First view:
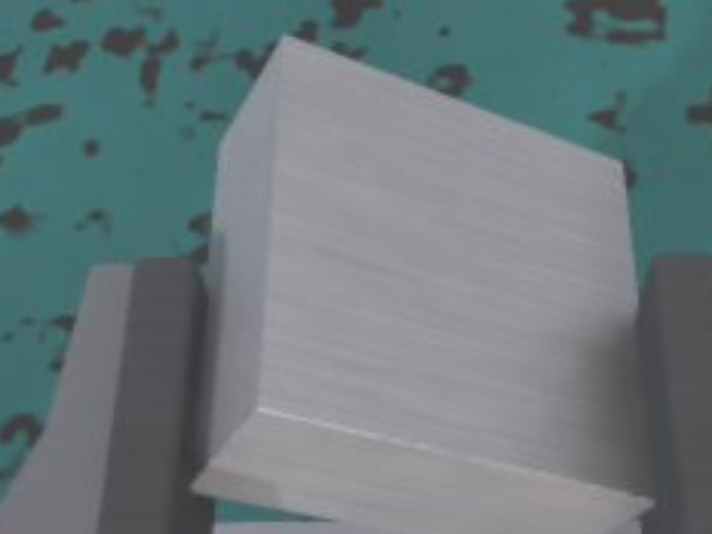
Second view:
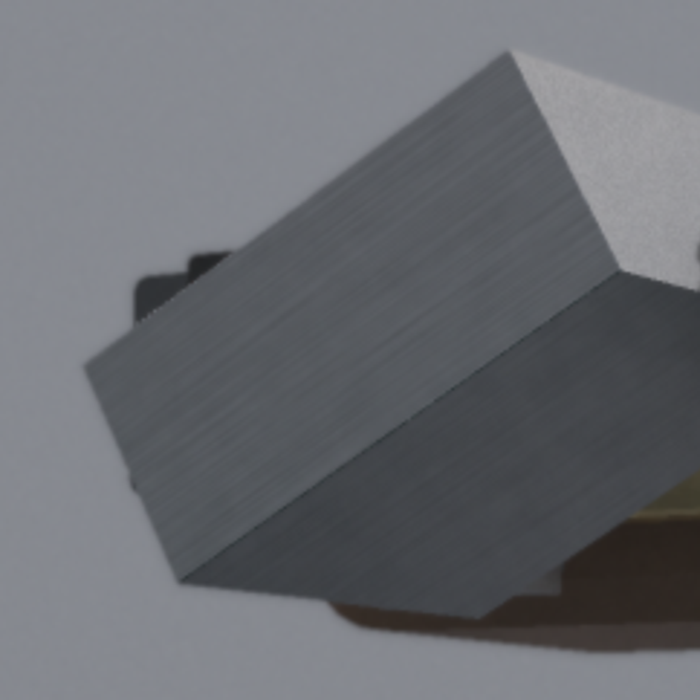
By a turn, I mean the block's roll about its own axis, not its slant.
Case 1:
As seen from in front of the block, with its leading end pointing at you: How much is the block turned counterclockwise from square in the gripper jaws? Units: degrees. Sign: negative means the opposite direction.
29

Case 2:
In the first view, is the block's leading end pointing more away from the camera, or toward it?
away

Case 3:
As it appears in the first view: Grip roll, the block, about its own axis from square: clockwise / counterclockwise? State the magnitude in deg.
clockwise, 29 degrees

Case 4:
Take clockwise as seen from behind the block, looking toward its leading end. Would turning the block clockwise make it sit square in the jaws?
no
